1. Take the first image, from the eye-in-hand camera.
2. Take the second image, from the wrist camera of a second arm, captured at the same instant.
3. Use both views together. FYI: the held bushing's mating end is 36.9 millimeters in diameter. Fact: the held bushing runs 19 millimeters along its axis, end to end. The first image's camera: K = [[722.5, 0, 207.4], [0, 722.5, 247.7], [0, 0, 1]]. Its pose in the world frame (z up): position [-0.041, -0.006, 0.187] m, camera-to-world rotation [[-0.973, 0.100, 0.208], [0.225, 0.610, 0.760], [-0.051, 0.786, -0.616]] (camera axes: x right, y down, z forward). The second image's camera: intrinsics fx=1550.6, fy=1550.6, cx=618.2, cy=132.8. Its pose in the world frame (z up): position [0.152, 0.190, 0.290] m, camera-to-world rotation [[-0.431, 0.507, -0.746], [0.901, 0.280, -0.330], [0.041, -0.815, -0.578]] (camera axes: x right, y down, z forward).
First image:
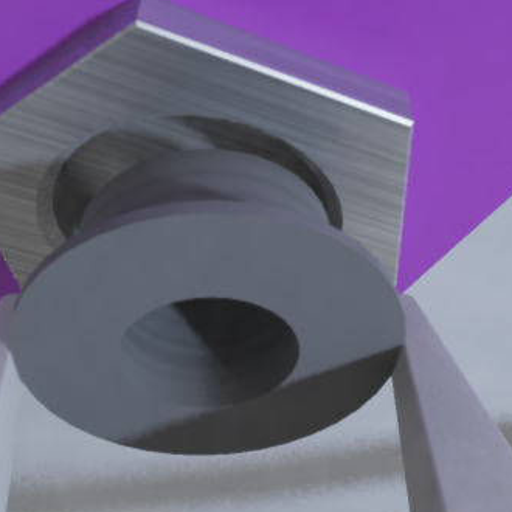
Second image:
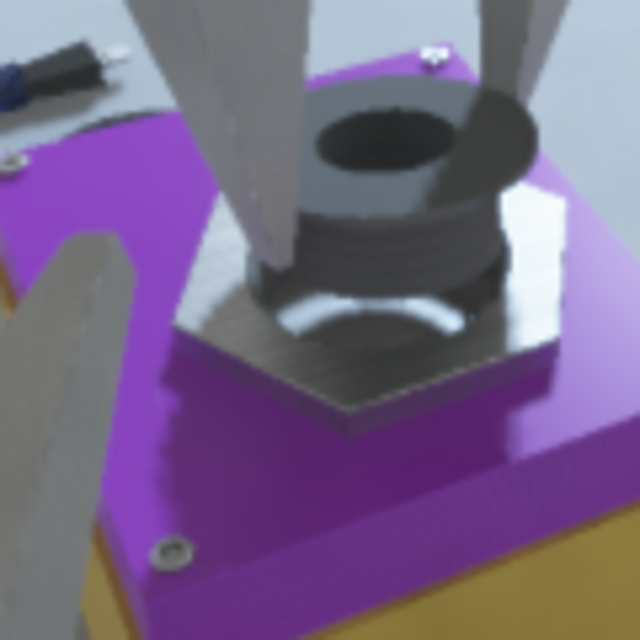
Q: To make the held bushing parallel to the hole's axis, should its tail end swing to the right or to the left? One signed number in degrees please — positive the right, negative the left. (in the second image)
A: 1.4
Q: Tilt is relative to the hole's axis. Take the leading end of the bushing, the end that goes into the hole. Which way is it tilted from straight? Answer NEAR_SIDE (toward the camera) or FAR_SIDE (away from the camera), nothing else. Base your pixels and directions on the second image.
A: NEAR_SIDE
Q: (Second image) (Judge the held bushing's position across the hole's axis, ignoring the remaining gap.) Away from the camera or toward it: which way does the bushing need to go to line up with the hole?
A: toward
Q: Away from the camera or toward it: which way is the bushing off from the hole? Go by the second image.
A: away
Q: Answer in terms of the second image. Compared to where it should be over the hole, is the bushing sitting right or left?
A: right
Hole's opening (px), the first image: [188, 229]
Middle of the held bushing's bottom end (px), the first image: [204, 249]
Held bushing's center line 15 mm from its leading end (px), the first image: [207, 330]
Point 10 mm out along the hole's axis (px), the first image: [184, 284]
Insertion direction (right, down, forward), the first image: [0.05, -0.79, 0.62]
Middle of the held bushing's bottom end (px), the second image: [394, 241]
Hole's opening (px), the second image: [380, 258]
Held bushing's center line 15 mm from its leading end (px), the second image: [388, 163]
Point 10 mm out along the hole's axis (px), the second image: [377, 211]
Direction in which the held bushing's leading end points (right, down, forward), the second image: [0.00, 0.89, 0.46]
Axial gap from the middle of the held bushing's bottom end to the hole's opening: 2.8 mm
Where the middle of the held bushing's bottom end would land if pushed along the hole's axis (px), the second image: [395, 253]
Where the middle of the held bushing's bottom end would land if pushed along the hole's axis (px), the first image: [205, 235]
